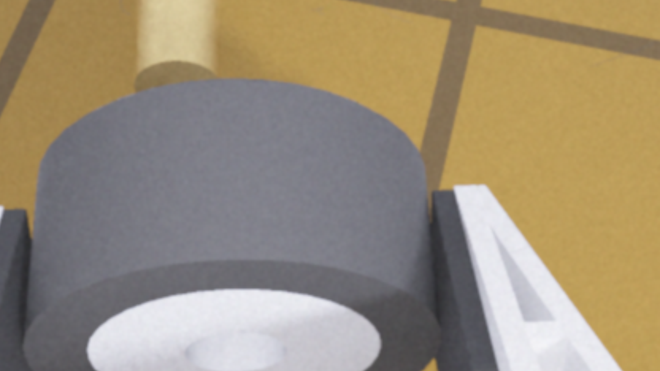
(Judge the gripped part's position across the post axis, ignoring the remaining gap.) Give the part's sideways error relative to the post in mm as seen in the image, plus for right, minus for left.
+6 mm
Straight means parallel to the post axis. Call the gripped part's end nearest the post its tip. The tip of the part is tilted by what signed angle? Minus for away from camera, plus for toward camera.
+2°
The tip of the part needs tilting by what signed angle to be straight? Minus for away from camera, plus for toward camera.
-2°
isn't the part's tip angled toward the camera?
yes
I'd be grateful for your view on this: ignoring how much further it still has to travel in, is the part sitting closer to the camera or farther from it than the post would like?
closer
